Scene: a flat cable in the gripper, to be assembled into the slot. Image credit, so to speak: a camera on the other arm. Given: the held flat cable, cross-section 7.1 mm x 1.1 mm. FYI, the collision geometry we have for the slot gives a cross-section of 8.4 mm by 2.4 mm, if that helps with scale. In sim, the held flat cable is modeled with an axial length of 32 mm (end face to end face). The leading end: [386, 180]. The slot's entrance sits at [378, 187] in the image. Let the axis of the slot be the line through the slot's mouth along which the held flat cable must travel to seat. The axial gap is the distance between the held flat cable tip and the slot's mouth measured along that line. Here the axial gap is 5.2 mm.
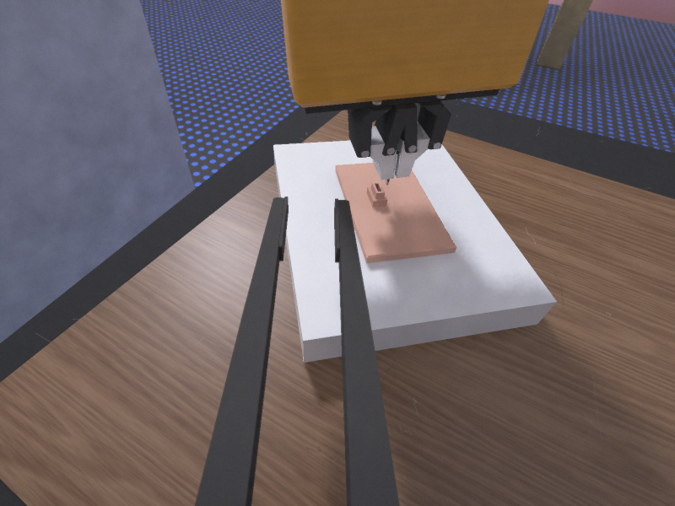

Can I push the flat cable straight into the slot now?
Not yet. Tilt the flat cable's upper end 3.9° left and 17.7° away from the camera, pivoting on its leading end. Turn it 8.4° counterclockwise, as seen from its upper end. Shift the flat cable 4.8 mm left and 1.6 mm towards the camera. Then slide it straight in.

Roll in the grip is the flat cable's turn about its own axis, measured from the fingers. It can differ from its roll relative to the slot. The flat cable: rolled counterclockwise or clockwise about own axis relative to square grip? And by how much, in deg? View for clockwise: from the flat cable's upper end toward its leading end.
Hard to tell from this view: somewhere between 32.0° clockwise and 5.0° counterclockwise. A closer look or another angle would help.
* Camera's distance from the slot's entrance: 25.1 cm
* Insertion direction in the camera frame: [-0.05, 0.67, 0.74]
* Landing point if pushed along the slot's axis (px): [385, 187]
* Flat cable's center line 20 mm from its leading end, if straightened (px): [391, 154]
